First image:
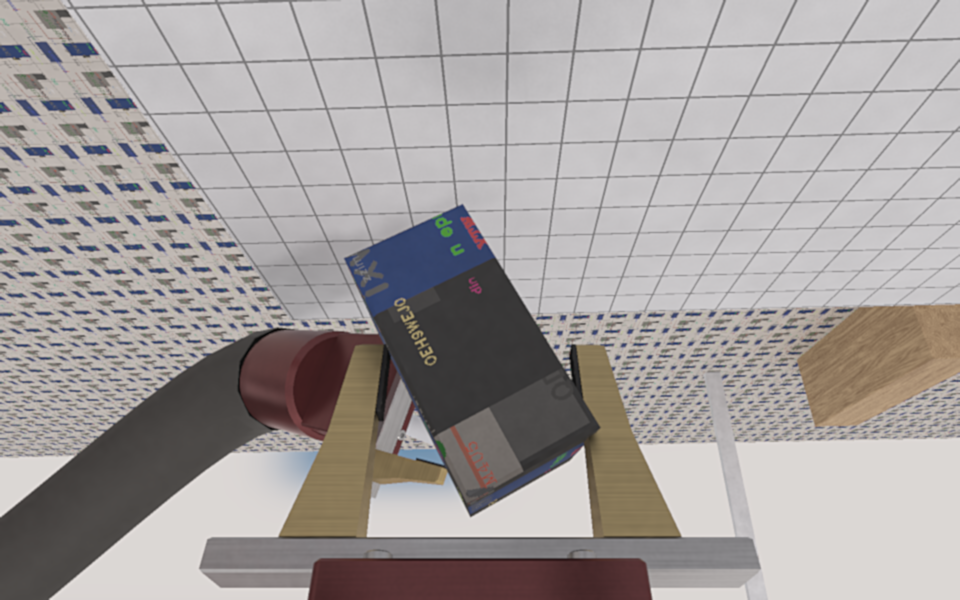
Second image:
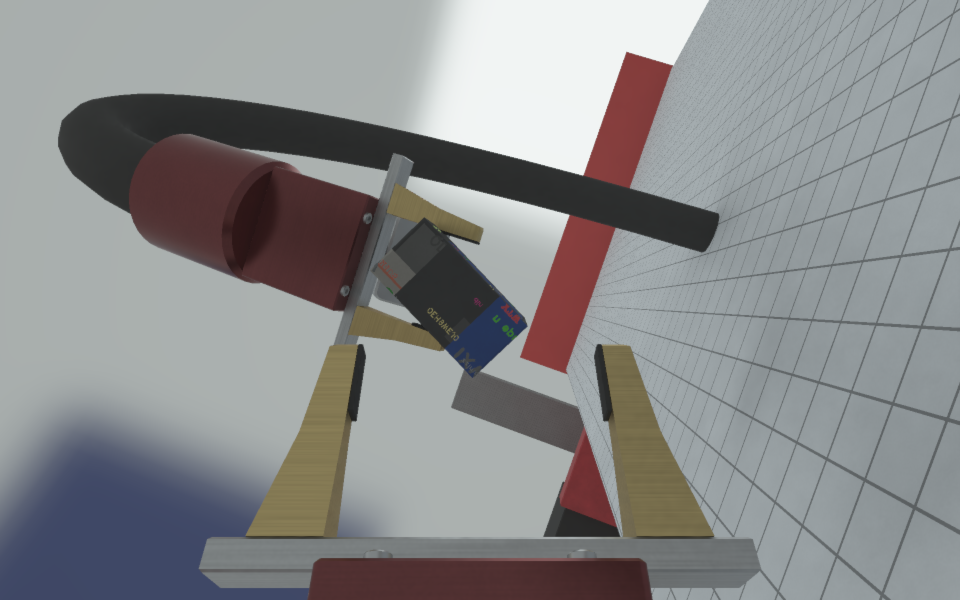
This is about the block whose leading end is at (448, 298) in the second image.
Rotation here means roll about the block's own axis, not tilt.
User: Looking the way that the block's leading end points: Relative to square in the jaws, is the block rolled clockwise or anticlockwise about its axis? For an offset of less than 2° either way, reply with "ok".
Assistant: anticlockwise

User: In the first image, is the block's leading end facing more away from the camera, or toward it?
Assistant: away
